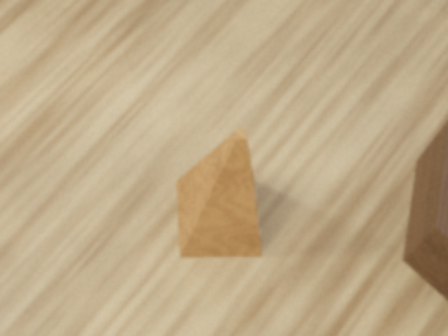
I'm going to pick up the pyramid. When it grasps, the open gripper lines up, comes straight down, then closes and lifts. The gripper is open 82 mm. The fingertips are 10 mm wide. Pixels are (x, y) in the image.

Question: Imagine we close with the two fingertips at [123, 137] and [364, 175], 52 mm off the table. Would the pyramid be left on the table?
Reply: No.
